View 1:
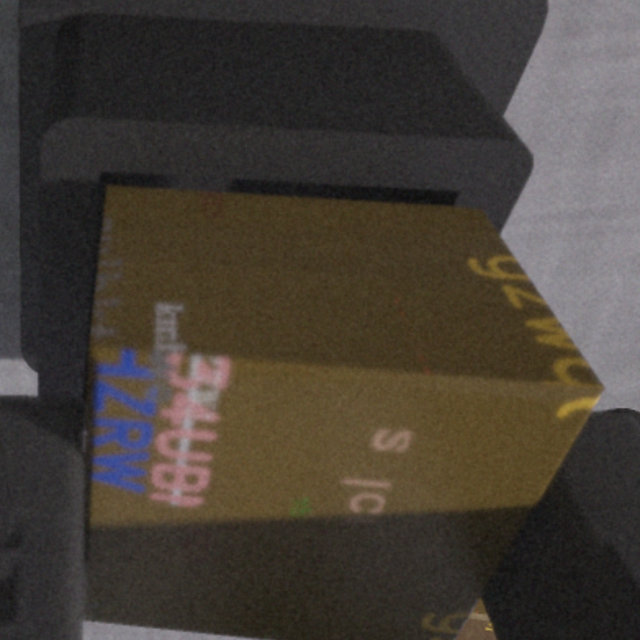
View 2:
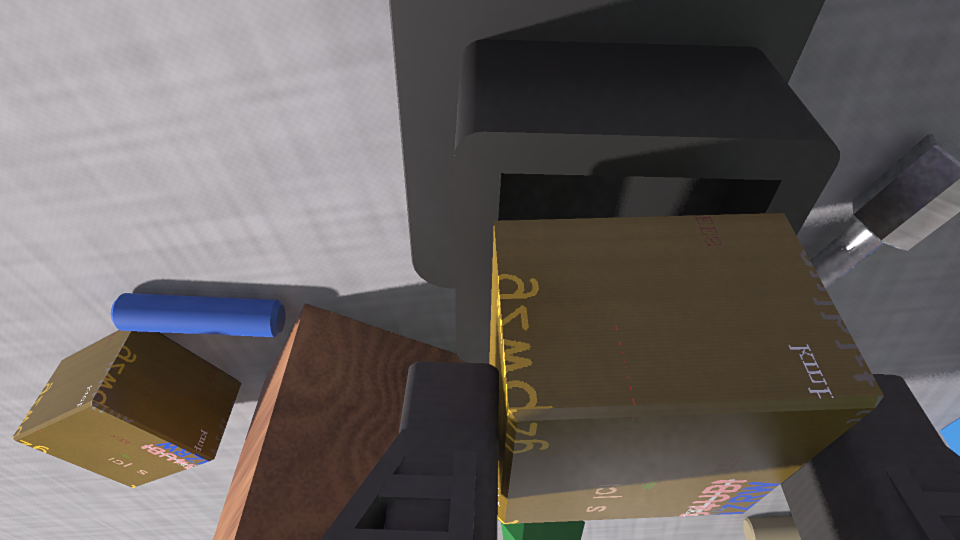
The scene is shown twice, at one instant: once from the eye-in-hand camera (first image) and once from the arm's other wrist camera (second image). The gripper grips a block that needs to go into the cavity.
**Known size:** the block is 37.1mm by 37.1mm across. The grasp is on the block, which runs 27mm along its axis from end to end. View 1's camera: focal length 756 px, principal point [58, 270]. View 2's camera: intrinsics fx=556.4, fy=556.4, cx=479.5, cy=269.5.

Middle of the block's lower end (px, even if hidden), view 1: [259, 332]
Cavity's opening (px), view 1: [245, 311]
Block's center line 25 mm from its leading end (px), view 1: [290, 511]
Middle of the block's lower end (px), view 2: [611, 298]
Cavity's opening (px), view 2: [614, 274]
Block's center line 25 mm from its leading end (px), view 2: [649, 460]
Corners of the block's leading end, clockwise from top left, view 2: [499, 220], [772, 213], [691, 354], [493, 361]
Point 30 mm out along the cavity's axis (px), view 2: [654, 454]
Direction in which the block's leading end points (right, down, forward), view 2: [-0.04, -0.77, 0.63]
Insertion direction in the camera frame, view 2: [0.01, -0.72, 0.70]
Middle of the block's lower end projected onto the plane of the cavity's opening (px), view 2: [607, 278]
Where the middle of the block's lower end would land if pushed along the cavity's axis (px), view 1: [254, 306]
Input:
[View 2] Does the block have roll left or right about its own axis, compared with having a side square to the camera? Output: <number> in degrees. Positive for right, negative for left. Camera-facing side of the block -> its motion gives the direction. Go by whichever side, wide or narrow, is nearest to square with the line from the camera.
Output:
18
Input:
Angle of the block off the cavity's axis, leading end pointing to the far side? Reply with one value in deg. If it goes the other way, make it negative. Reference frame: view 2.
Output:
-6
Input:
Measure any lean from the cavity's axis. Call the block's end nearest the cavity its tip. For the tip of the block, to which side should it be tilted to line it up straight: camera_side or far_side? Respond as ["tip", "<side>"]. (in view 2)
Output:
["tip", "far_side"]
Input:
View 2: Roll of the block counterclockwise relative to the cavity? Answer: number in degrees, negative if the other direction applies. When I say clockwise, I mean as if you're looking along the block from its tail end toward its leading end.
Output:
1
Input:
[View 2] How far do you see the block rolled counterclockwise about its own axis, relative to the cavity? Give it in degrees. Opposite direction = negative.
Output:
1
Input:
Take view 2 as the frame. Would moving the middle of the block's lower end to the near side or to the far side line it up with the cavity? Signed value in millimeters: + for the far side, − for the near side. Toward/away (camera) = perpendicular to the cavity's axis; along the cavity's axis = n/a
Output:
0
